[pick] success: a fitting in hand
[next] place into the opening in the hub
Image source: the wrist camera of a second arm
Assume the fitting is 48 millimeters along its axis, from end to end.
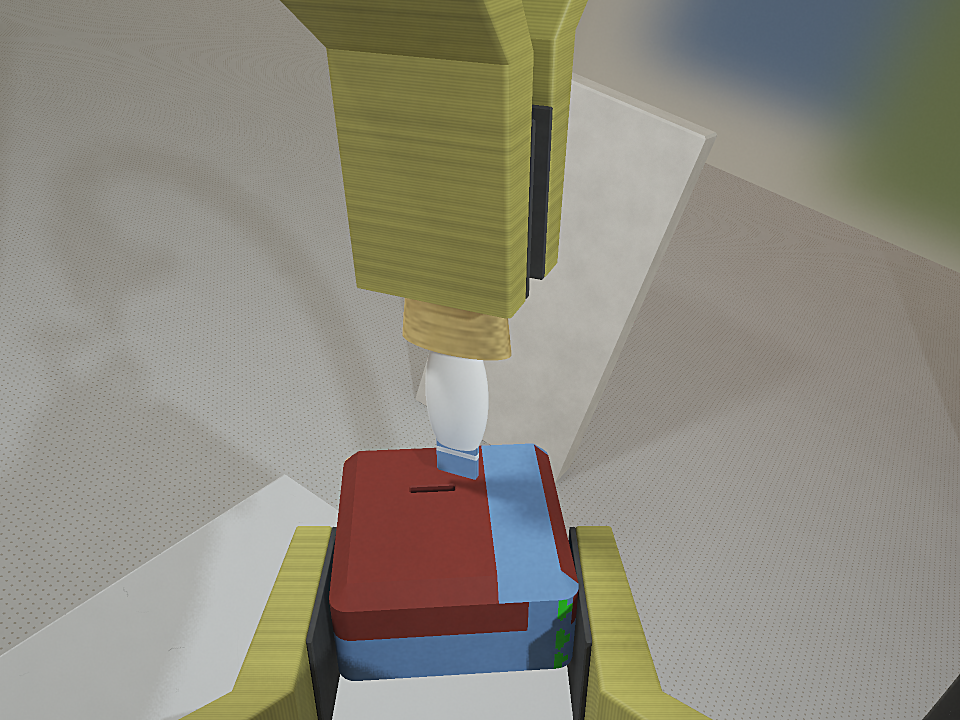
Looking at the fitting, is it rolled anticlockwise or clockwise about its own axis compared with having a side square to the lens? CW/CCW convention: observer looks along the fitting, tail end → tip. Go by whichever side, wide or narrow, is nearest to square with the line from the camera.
Clockwise
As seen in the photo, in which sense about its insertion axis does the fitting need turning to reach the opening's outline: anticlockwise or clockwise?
anticlockwise
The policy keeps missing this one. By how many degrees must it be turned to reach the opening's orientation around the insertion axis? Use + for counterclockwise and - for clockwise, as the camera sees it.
28°
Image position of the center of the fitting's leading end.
[457, 472]
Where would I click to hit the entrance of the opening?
[432, 488]
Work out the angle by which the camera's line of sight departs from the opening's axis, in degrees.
50
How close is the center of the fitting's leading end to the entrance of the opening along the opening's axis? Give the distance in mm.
2.6 mm
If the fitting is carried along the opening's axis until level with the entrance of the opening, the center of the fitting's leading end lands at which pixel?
[458, 486]
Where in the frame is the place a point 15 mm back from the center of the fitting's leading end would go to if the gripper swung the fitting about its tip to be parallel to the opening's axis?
[456, 386]
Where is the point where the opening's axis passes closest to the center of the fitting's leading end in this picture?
[432, 474]
